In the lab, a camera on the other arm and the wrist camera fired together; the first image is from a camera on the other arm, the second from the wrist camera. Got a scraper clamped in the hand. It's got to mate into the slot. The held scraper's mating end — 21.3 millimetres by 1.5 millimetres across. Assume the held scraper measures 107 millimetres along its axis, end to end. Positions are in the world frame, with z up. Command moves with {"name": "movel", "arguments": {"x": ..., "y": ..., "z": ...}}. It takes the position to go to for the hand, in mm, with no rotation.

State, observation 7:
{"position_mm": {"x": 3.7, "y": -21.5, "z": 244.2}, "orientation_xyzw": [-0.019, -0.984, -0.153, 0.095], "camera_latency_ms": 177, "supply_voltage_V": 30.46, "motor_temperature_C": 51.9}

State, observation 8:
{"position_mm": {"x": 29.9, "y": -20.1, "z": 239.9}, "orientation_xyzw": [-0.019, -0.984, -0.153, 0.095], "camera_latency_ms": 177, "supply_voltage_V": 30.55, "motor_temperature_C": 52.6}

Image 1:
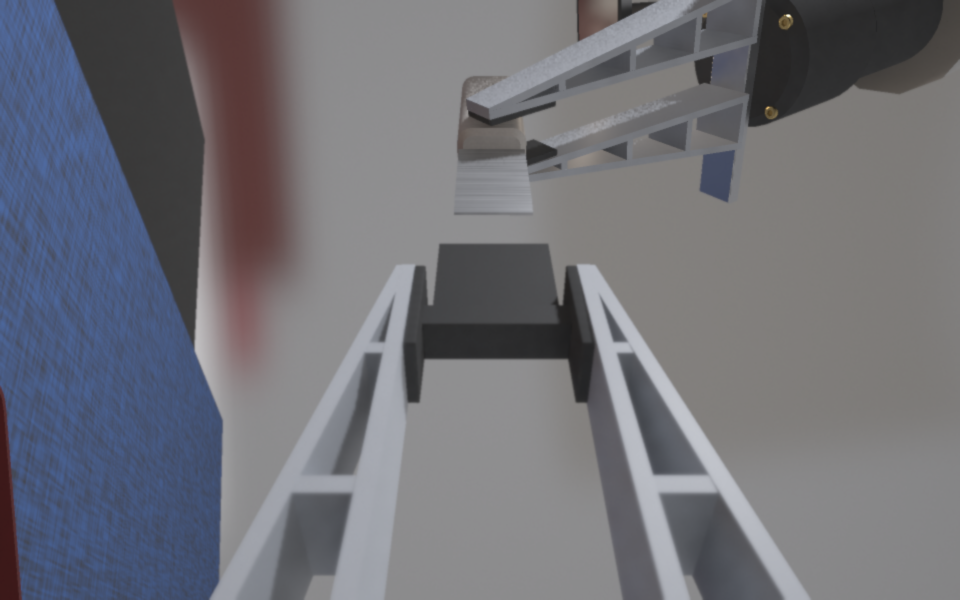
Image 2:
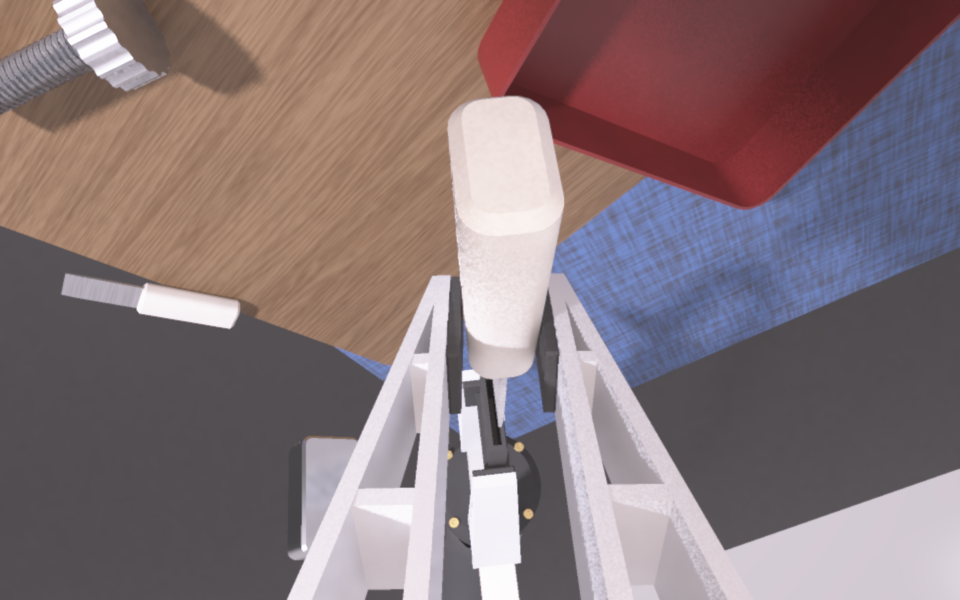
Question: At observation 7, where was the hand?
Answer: {"x": 3.7, "y": -21.5, "z": 244.2}
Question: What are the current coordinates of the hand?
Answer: {"x": 29.9, "y": -20.1, "z": 239.9}
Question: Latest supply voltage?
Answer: 30.55 V
